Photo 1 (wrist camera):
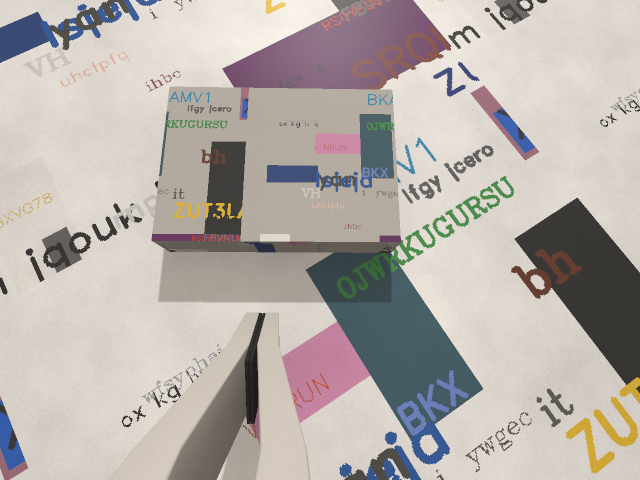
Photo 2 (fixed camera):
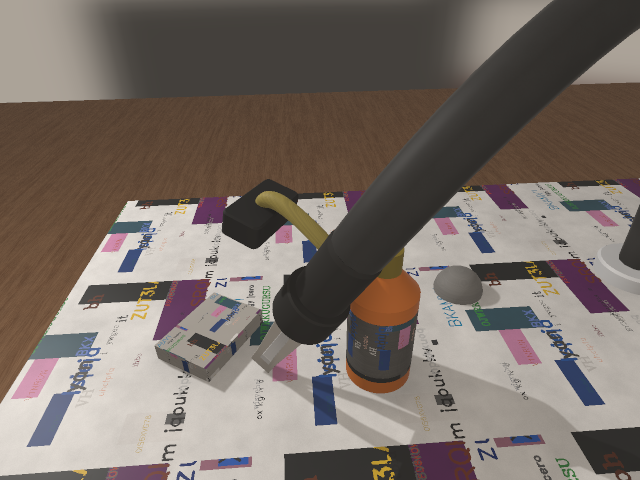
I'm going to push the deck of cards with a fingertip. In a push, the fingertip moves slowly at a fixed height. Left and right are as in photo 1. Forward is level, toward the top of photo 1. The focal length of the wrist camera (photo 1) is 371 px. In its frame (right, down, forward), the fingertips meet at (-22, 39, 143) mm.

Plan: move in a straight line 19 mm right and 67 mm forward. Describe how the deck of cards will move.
It slides, and turns counterclockwise by about 15° (seen from above).

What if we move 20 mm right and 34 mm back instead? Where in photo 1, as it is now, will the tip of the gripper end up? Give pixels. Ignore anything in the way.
(313, 434)
